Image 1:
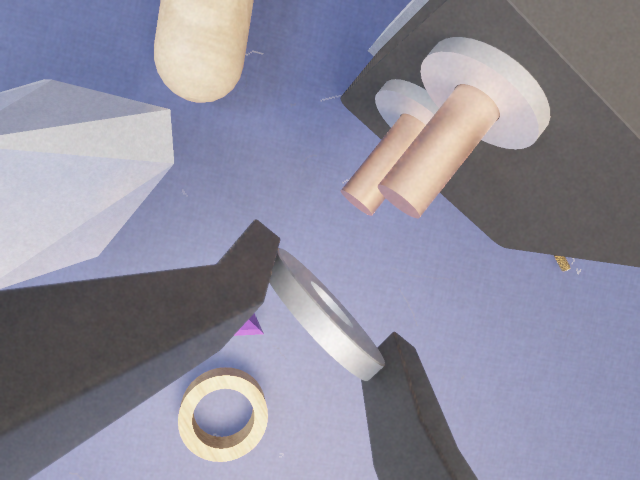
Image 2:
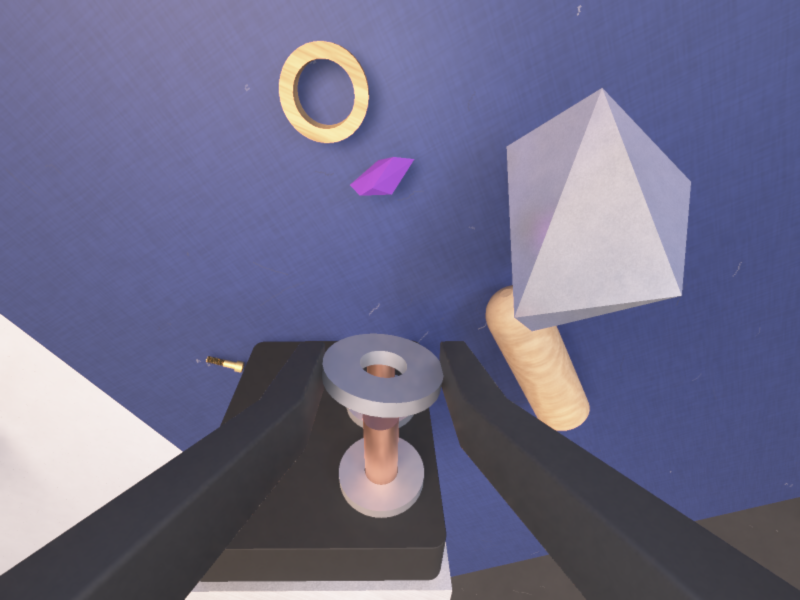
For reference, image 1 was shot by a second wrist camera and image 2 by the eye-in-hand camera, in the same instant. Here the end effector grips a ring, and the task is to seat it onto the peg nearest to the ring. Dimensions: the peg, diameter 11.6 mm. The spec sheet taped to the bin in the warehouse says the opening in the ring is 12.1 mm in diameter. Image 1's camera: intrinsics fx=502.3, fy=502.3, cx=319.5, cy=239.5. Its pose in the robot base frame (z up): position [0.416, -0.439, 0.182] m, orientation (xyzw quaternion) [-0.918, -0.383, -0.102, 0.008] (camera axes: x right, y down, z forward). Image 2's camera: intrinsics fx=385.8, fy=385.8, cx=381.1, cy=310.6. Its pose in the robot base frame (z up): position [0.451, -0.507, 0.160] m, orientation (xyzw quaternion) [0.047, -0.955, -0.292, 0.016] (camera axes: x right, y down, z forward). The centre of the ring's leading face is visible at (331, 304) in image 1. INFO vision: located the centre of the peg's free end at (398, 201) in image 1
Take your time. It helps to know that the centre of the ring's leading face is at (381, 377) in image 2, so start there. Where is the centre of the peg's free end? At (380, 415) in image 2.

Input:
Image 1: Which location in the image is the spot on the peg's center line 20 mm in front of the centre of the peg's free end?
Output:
(341, 272)

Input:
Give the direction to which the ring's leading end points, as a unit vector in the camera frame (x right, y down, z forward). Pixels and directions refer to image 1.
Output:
[0.73, -0.68, -0.04]

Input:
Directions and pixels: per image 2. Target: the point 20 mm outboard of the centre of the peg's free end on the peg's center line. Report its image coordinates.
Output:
(380, 368)

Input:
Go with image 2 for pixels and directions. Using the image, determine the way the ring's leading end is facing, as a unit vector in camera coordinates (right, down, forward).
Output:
[-0.11, 0.89, 0.43]

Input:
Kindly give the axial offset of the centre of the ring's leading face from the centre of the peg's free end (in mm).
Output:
26.4

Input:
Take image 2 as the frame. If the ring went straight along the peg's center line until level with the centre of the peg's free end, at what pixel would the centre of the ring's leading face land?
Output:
(382, 443)

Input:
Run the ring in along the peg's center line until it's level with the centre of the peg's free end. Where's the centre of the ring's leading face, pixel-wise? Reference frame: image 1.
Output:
(414, 199)

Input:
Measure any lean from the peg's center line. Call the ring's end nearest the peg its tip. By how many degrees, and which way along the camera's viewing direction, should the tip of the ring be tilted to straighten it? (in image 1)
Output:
6° away from the camera

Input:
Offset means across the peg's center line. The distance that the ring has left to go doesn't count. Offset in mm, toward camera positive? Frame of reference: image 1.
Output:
10.1 mm

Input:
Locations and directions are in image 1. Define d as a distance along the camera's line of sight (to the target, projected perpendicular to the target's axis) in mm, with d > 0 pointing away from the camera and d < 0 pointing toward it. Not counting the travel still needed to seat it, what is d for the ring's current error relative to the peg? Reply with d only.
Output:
-10.1

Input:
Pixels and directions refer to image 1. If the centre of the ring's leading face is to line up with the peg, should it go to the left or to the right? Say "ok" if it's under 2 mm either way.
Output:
Left

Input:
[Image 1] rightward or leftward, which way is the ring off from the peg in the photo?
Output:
rightward

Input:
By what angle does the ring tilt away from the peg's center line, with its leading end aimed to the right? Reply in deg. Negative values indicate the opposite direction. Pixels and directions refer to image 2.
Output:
-7

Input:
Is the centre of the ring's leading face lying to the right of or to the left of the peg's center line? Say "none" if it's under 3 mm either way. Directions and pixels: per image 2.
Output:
none
